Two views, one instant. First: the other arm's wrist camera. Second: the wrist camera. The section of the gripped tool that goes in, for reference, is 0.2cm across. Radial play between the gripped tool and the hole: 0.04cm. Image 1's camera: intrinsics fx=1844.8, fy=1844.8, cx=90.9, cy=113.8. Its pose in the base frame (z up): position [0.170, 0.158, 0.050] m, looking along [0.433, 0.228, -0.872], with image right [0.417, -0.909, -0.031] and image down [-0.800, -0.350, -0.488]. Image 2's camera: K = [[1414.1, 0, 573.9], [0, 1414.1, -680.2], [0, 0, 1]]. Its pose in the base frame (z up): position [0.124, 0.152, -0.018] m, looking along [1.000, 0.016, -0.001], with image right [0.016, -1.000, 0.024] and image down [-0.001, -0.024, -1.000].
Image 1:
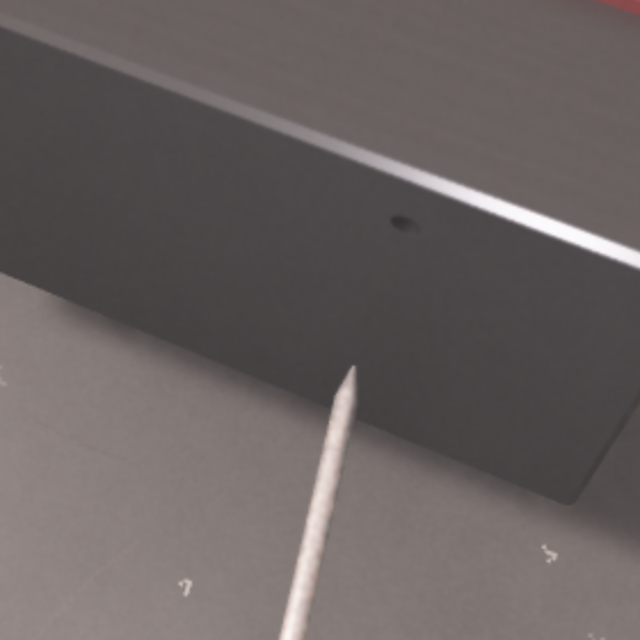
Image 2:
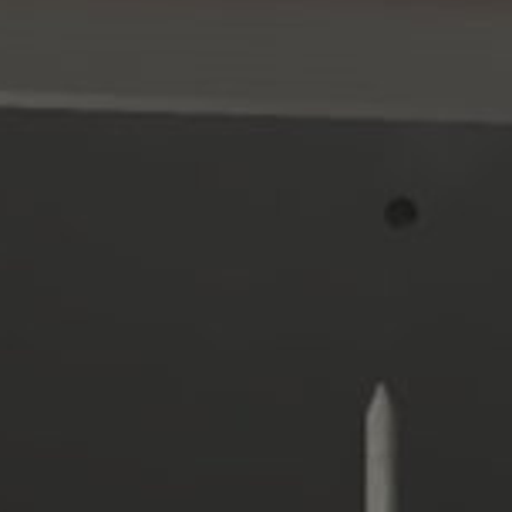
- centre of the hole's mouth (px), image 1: (405, 225)
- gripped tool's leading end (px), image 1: (354, 366)
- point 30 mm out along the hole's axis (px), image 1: (273, 541)
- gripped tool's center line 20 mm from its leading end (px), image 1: (303, 592)
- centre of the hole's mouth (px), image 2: (401, 213)
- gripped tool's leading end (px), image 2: (381, 385)
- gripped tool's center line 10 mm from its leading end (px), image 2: (381, 494)
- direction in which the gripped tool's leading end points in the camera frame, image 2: [-0.14, 0.01, 0.99]
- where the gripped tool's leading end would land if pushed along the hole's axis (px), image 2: (402, 281)
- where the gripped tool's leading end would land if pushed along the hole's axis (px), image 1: (400, 254)
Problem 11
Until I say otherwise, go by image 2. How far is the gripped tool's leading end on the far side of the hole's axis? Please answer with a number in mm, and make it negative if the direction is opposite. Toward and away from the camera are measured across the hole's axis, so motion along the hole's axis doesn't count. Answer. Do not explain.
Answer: 5
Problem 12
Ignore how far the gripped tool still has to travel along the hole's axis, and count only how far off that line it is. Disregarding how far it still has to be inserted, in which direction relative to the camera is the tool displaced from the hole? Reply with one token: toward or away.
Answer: away
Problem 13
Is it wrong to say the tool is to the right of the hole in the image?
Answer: No
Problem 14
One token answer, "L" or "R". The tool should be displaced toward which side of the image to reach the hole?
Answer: L
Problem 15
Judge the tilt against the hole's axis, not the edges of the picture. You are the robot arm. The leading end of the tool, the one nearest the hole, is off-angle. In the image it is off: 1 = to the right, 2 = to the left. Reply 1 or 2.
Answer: 2
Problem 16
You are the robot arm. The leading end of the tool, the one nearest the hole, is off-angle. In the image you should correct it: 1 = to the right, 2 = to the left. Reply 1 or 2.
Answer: 1
